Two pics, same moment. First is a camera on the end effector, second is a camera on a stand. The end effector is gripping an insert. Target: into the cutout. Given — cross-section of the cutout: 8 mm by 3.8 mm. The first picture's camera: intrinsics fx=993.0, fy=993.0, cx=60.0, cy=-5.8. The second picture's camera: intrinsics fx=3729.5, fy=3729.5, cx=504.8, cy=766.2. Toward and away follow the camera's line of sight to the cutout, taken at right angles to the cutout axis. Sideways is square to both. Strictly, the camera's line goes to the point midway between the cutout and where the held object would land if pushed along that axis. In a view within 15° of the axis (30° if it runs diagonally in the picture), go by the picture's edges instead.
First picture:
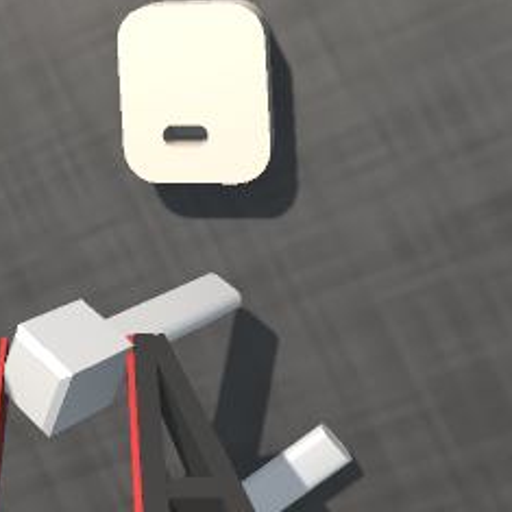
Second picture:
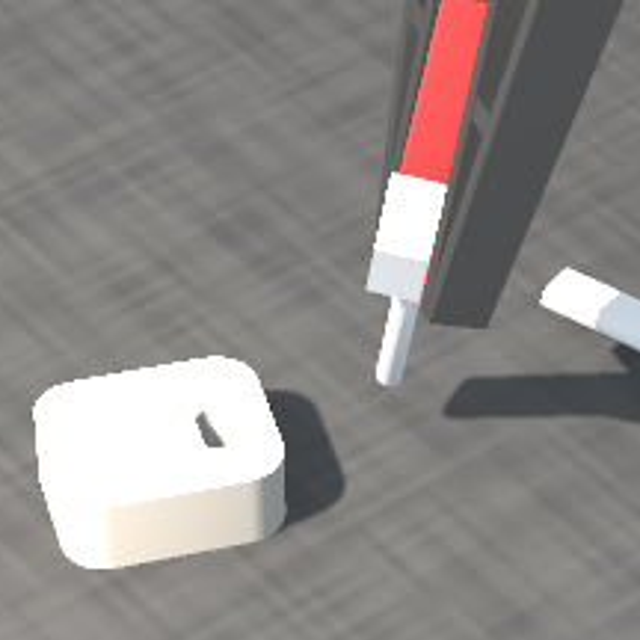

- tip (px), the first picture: (222,290)
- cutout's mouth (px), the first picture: (185,135)
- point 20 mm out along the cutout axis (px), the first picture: (166,162)
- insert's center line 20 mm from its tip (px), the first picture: (153,323)
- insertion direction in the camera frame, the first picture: [0.26, -0.07, 0.96]
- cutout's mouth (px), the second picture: (213,429)
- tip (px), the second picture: (392,360)
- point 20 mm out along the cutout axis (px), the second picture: (208,317)
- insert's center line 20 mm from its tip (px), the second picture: (405,304)
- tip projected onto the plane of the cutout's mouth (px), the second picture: (392,370)
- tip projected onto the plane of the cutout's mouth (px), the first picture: (223,287)

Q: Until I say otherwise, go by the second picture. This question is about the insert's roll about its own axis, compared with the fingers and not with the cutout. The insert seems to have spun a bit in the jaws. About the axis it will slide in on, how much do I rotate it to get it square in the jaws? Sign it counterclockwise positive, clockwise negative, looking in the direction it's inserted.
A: 26°

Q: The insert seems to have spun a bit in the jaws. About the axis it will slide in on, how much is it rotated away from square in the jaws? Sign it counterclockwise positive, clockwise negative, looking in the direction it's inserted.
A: -26°

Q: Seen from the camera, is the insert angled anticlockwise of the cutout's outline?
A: No

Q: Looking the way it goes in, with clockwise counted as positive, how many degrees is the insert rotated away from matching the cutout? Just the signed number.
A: +26

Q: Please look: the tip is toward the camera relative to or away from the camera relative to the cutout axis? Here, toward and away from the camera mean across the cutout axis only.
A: away

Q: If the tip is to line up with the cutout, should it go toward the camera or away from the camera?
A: toward

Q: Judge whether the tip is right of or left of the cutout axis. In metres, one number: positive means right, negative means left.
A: 0.025

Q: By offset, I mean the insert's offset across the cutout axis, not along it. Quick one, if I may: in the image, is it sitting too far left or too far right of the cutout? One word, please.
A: right

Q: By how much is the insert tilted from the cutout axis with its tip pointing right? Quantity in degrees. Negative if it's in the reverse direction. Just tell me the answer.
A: -4

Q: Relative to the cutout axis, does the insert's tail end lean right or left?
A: right

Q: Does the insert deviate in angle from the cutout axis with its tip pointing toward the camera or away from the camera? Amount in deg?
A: 26° away
